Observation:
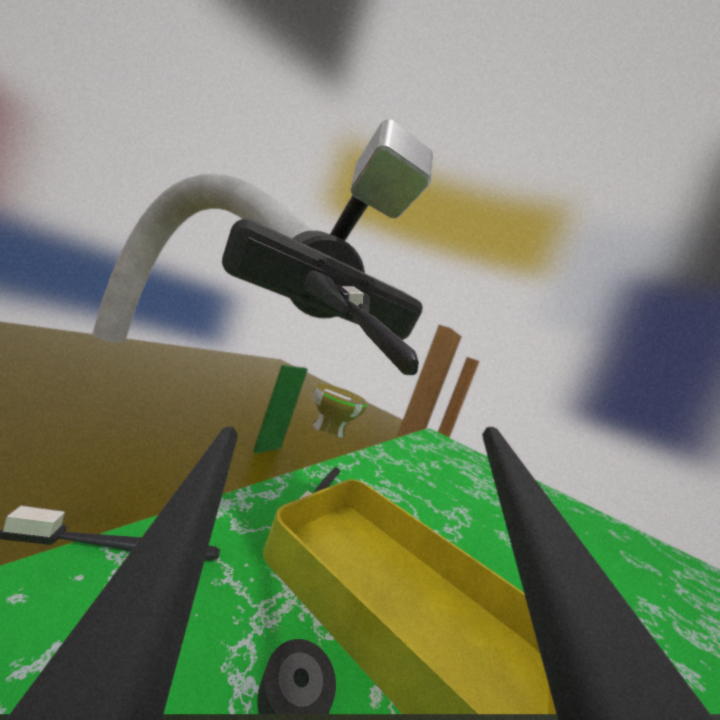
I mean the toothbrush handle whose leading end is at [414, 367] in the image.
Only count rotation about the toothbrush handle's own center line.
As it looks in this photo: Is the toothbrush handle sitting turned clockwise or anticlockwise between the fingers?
Anticlockwise
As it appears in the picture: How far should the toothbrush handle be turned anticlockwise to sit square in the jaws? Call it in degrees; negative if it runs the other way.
-23.7
